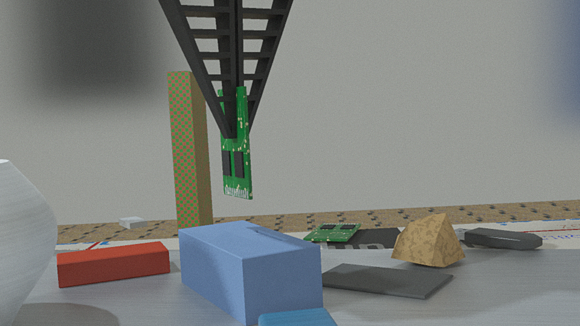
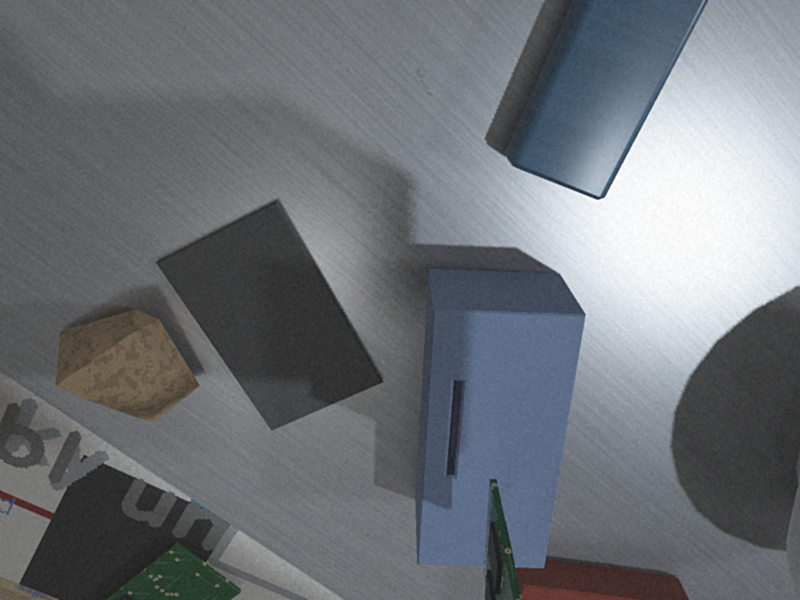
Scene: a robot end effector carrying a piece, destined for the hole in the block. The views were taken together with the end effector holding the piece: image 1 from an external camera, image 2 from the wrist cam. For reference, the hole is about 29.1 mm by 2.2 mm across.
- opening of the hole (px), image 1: (269, 235)
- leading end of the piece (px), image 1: (237, 196)
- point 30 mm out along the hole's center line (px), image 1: (265, 171)
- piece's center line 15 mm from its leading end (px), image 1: (235, 165)
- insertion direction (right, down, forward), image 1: [0.05, 0.99, 0.09]
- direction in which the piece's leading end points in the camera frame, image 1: [0.05, 0.99, 0.09]
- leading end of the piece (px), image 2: (489, 526)
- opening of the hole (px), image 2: (454, 430)
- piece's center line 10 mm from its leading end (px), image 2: (495, 557)
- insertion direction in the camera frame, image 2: [0.00, -0.40, 0.92]
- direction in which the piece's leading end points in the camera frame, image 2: [0.00, -0.40, 0.92]
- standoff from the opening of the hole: 18 mm
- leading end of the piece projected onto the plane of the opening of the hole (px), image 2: (481, 479)
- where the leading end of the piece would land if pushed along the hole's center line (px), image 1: (239, 232)
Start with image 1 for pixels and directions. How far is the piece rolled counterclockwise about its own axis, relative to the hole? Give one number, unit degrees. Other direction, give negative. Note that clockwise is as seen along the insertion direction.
+2
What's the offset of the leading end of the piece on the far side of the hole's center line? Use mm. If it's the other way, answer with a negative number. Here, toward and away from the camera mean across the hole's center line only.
+10
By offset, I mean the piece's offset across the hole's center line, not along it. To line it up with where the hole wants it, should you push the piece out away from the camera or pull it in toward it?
Pull in
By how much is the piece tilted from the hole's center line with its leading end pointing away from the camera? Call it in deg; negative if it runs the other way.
0
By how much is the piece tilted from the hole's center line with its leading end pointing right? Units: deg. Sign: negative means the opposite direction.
0
